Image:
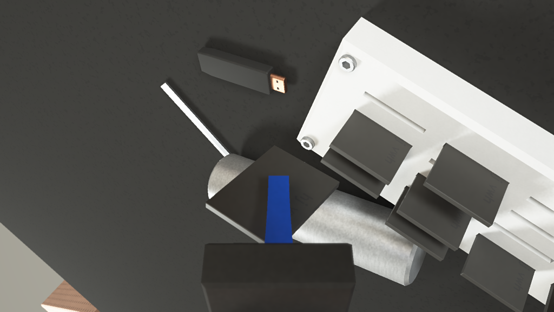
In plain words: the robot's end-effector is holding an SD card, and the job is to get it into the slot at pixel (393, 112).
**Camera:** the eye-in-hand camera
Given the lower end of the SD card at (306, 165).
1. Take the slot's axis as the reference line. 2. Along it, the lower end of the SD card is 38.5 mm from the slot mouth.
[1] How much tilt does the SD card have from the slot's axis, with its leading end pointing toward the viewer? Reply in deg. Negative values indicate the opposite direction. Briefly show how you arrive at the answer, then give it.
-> If it were straight, the SD card would be seen about 56° from end-on
It's seen about 49° from end-on
Its tail end leans 56 - 49 = 7° toward the viewer, so its leading end points away from the viewer
Final answer: -7

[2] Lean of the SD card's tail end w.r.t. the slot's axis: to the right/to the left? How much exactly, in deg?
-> Left, 8°

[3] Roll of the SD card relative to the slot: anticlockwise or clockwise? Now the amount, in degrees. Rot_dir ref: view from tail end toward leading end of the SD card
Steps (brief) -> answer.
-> Across its leading end, its midline runs from (274, 147) to (339, 184)
Matched to the slot, that would run from (276, 140) to (336, 190)
So it's rolled about 15° anticlockwise
Final answer: Anticlockwise, 15°

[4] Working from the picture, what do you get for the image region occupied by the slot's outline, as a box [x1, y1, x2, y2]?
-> [362, 91, 426, 133]

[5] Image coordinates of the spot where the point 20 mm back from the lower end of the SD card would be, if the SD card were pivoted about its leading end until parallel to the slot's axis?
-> (271, 212)

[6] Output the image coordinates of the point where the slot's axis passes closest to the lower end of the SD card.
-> (343, 190)

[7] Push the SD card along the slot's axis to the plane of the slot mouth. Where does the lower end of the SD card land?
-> (360, 91)

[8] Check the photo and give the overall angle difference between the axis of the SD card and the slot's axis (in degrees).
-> 11°
